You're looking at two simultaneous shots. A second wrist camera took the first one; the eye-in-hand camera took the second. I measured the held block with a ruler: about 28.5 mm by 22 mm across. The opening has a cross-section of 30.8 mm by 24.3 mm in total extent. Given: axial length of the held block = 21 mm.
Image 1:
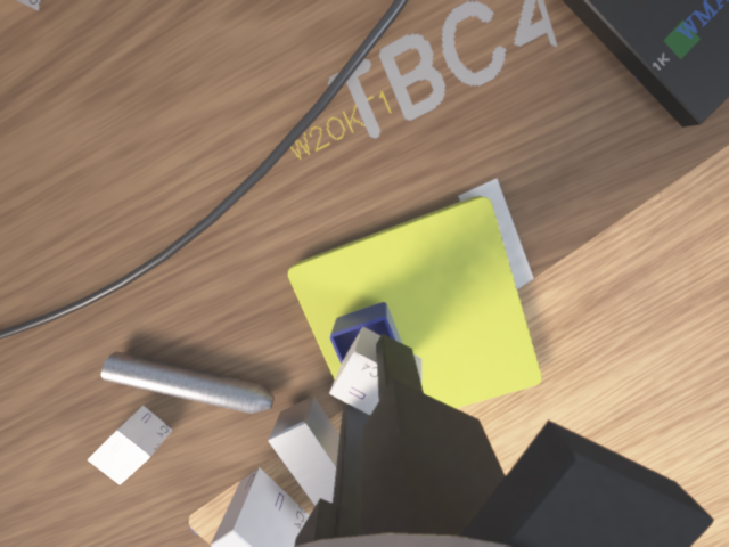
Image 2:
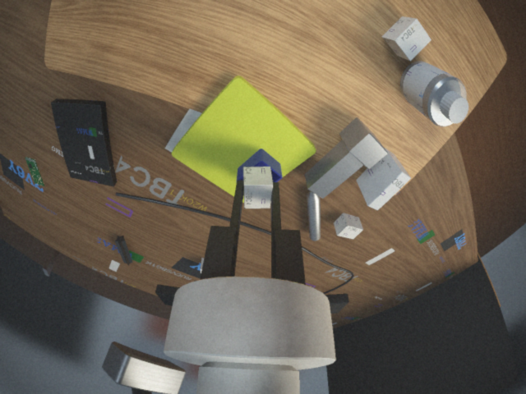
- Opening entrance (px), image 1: x=370, y=358
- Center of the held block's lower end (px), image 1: x=380, y=361
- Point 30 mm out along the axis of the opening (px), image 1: x=367, y=398
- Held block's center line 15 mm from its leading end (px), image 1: x=376, y=381
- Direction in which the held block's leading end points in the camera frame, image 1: [0.14, -0.30, 0.94]
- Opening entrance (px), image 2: x=259, y=179
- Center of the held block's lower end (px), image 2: x=256, y=179
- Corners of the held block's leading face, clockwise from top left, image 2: x=243, y=166, x=270, y=166, x=267, y=190, x=243, y=190
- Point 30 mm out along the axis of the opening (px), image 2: x=259, y=204
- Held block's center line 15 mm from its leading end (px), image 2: x=257, y=191
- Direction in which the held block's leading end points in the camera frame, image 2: [-0.08, -0.75, 0.66]
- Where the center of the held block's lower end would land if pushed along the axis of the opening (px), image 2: x=256, y=176
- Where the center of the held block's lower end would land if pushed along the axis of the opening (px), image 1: x=380, y=357

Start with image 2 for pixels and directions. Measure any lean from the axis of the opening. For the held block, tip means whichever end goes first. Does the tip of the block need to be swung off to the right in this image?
Yes.

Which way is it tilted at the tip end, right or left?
left

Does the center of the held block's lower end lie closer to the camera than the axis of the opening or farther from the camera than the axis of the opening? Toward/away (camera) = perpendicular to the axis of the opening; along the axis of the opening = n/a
Closer

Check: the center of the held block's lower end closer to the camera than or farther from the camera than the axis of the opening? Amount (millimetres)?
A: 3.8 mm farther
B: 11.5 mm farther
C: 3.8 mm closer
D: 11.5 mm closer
C

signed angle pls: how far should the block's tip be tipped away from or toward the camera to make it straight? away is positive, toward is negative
+4°

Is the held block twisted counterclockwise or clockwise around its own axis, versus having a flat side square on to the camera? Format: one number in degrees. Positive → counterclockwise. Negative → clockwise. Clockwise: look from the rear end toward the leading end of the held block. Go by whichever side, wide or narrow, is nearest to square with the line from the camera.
-6

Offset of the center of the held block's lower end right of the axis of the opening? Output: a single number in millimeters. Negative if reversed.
-2.5

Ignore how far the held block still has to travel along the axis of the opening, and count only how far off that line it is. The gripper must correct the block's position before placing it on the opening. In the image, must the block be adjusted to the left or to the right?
To the right

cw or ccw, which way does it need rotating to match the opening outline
cw

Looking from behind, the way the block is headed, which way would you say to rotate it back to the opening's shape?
Clockwise.
